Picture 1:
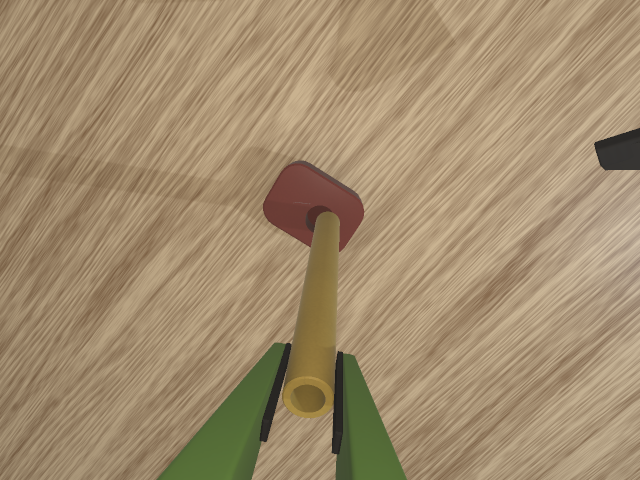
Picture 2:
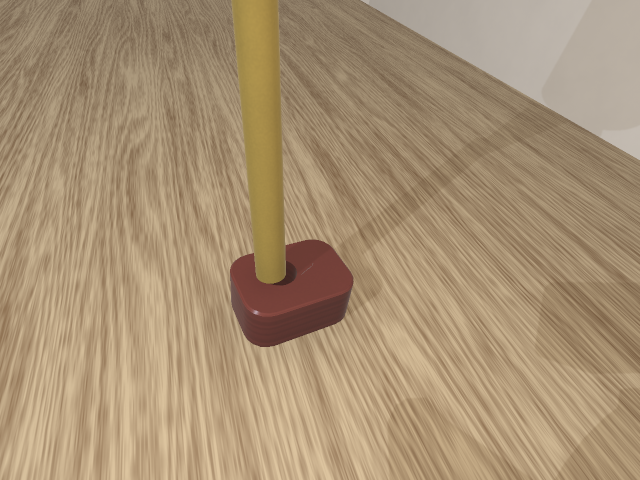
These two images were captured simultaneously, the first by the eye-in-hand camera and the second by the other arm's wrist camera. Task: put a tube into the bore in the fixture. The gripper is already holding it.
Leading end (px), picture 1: x=327, y=223
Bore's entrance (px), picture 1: x=319, y=220
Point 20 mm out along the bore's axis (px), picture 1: x=318, y=229
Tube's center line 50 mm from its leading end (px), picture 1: x=323, y=265
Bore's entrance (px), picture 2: x=278, y=272
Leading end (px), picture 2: x=271, y=273
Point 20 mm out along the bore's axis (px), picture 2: x=281, y=234
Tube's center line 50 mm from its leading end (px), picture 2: x=264, y=155
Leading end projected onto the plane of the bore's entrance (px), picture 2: x=270, y=276
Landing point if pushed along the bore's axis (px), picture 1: x=327, y=222
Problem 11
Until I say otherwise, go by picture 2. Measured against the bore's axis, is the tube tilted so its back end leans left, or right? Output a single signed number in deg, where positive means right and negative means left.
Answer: -4.8
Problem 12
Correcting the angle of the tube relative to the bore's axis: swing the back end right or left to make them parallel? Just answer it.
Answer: Right
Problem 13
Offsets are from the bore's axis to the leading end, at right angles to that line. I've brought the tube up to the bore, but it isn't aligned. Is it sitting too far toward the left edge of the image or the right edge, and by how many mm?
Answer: The left edge, 3.1 mm
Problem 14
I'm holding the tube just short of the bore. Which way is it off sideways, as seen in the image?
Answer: Left.
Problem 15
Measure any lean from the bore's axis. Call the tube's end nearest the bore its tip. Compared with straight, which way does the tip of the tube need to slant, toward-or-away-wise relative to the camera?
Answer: Away from the camera
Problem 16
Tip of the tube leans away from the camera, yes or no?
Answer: No
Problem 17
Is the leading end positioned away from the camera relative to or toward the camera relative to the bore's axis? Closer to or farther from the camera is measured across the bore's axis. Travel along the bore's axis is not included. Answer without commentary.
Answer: Toward
